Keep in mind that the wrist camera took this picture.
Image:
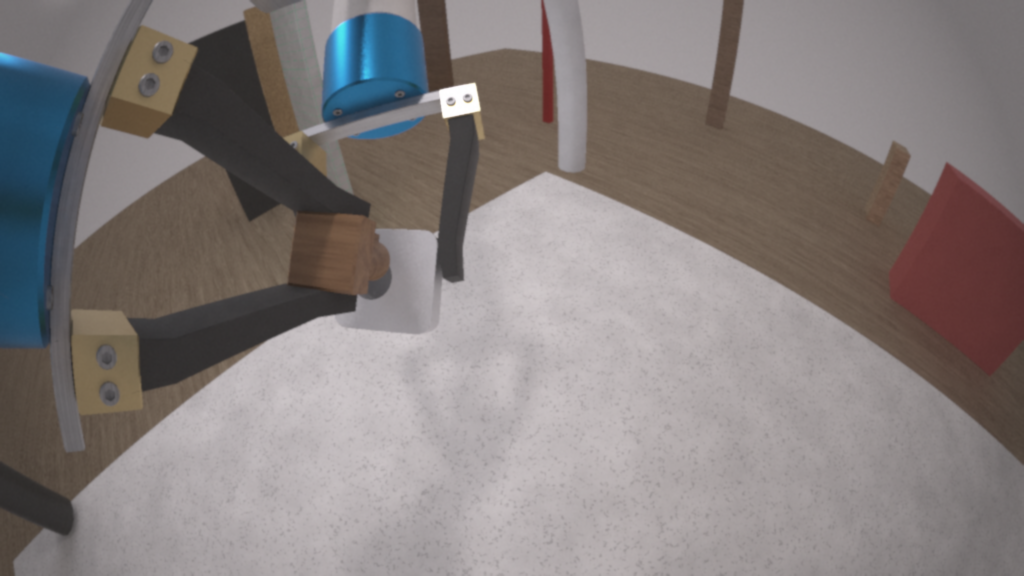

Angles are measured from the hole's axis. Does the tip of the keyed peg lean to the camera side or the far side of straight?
It leans to the far side, by 4°.
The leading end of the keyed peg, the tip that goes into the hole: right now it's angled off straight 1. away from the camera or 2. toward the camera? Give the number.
1
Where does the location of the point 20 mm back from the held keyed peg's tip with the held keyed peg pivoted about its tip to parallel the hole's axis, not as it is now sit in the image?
(352, 253)
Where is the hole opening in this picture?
(371, 277)
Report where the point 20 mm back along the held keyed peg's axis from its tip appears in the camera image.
(354, 257)
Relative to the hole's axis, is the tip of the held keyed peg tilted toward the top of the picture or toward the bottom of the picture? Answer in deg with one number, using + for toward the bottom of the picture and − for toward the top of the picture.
-3
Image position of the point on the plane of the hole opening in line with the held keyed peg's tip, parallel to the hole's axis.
(374, 261)
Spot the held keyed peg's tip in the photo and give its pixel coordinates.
(371, 260)
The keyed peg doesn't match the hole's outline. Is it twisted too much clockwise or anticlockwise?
clockwise
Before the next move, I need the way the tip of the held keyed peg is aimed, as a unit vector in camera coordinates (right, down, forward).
[-0.04, -0.01, 1.00]
